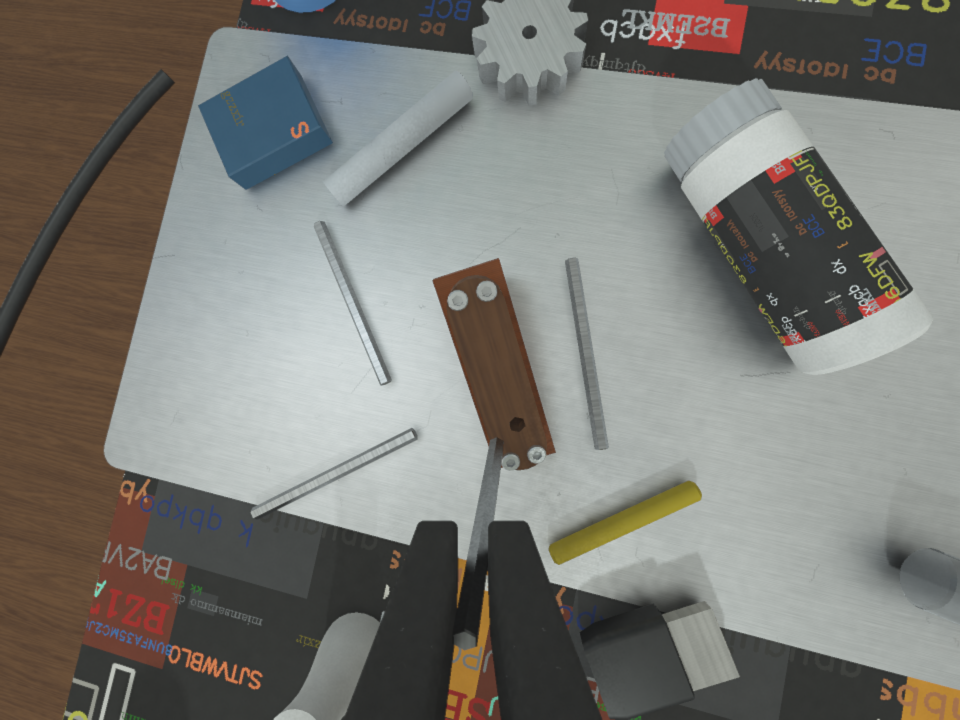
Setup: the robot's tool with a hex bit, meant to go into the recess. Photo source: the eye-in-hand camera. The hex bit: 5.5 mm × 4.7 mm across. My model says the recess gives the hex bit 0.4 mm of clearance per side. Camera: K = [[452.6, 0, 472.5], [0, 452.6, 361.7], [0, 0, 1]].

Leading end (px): (496, 443)
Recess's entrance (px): (517, 424)
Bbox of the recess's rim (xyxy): [509, 417, 525, 431]
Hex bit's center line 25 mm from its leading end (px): (490, 485)
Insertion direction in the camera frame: [0.00, -0.29, 0.96]
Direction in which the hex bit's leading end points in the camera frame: [0.13, -0.32, 0.94]
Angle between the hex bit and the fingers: 8°
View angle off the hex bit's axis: 29°
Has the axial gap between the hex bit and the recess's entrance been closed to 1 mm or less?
No
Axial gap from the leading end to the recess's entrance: 0.009 m
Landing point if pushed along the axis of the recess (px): (495, 431)
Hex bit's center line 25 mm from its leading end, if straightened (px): (501, 482)
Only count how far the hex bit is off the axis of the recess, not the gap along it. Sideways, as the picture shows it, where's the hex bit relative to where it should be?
Too far left
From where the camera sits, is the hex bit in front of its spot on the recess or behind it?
behind
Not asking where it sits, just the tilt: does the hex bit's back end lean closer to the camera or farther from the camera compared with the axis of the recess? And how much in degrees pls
1° farther
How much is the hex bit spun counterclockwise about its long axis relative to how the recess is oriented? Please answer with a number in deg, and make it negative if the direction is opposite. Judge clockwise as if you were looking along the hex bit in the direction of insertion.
-18
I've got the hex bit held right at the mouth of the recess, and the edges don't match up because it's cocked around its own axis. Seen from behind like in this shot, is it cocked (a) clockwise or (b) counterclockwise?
a
